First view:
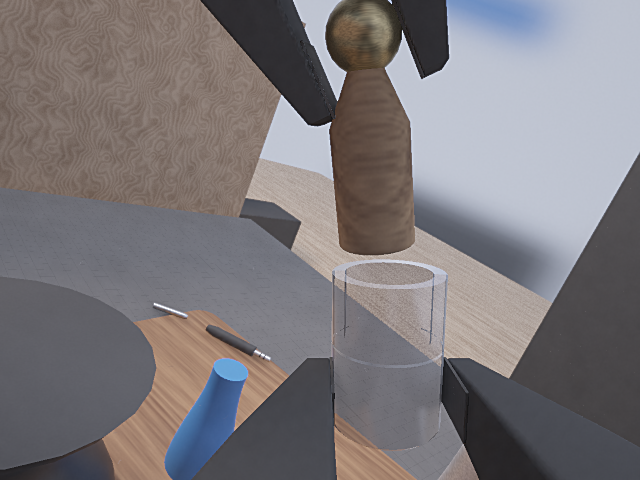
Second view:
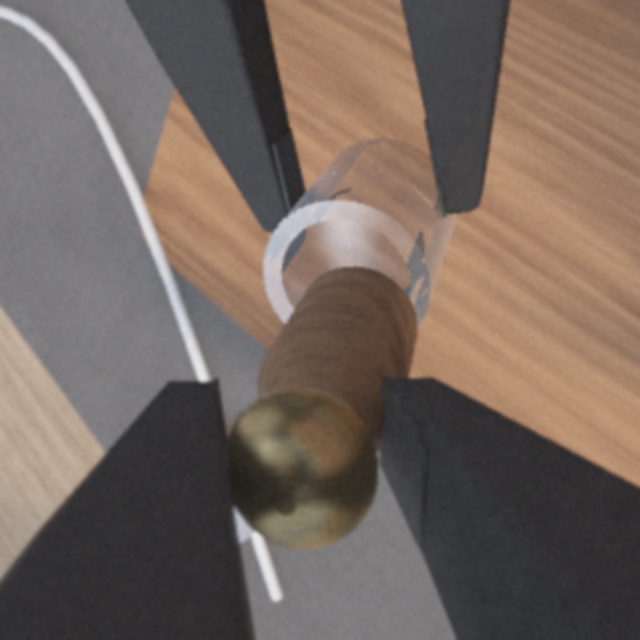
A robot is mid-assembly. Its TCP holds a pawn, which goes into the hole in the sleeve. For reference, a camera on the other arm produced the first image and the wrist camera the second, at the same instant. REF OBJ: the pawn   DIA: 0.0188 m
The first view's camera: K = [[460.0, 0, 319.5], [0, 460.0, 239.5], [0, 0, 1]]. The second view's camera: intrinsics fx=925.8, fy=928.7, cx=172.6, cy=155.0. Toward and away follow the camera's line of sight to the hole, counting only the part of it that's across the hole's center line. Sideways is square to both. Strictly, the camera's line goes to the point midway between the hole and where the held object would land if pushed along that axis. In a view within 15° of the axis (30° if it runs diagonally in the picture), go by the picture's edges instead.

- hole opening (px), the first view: (389,272)
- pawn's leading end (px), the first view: (376,243)
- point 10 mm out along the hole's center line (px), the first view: (390,231)
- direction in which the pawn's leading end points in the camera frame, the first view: [0.10, 0.95, 0.29]
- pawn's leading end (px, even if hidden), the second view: (356,322)
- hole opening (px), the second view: (344,280)
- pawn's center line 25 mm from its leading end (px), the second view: (332,384)
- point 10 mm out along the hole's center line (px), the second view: (329,306)
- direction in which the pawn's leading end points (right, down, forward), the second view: [0.31, -0.16, 0.94]
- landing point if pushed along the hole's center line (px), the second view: (364,306)
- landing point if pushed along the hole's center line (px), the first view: (376,267)
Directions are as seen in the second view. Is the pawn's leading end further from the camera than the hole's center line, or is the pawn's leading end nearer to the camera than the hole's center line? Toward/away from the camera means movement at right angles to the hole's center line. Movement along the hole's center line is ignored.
further
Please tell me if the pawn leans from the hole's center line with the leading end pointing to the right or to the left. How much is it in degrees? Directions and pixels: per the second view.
left, 0.9 degrees
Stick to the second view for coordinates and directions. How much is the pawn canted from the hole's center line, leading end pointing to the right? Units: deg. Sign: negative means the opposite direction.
-0.9
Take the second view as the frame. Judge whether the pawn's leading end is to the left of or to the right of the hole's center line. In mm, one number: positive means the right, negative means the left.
4.8
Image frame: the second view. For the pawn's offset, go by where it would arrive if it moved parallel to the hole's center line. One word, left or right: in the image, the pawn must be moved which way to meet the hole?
left
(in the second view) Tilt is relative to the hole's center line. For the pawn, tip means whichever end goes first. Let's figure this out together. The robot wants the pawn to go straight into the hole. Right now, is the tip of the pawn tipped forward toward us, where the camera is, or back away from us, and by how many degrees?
Back away from us, 8.4 degrees.
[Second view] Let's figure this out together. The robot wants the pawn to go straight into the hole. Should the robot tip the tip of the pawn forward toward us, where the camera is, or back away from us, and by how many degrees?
Forward toward us, 8.4 degrees.
